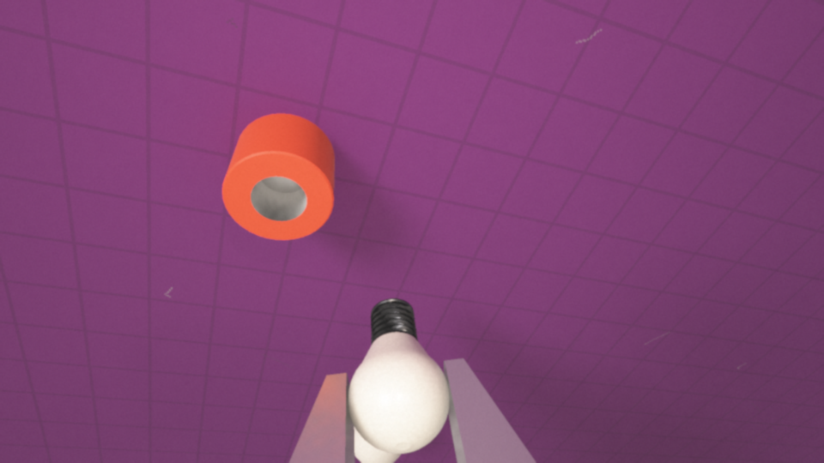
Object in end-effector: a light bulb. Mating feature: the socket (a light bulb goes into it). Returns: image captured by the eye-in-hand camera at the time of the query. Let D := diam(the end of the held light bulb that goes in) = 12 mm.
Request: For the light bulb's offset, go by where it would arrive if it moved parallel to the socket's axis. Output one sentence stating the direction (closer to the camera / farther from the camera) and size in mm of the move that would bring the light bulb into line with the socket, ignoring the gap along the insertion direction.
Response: Move it 32.3 mm closer to the camera.
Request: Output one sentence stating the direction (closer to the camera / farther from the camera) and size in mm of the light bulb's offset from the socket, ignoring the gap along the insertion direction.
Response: The light bulb is 32.3 mm farther from the camera.
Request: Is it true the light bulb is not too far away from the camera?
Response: No
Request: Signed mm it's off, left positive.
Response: -27.9 mm
